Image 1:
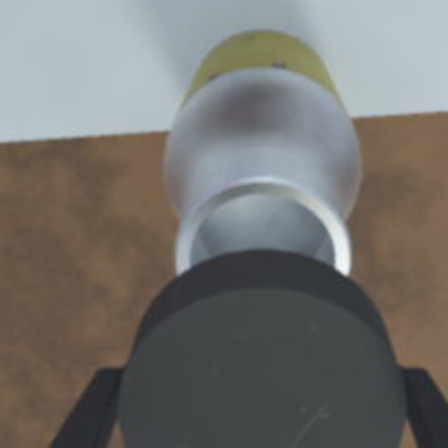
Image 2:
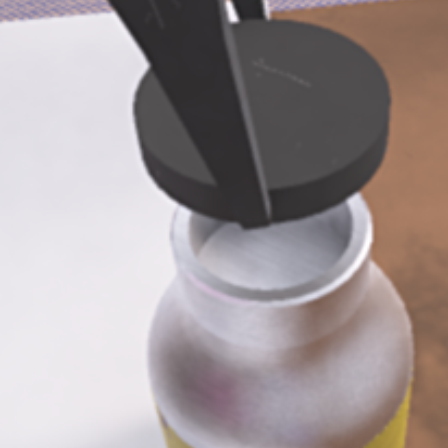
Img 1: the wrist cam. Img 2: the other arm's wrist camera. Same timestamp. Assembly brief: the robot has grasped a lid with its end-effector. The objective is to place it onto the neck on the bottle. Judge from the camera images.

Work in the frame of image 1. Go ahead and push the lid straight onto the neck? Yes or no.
Yes. It's lined up and straight, so push it straight on.
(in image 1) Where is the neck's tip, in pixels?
(262, 261)
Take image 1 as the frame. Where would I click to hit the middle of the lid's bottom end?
(262, 363)
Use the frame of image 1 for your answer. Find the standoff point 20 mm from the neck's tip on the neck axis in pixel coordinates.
(262, 315)
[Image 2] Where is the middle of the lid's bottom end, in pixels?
(263, 133)
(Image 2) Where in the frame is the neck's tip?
(270, 224)
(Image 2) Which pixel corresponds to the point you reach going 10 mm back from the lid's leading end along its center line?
(261, 102)
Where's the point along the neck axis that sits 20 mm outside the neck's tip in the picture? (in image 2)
(266, 172)
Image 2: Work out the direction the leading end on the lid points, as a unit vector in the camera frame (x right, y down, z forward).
[0.04, 0.64, 0.77]
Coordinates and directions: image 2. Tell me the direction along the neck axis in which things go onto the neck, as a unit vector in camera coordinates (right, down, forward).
[0.04, 0.64, 0.77]
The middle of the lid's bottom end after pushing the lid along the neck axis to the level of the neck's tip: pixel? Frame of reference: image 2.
(270, 224)
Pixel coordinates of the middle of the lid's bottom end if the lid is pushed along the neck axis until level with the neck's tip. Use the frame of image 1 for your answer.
(262, 261)
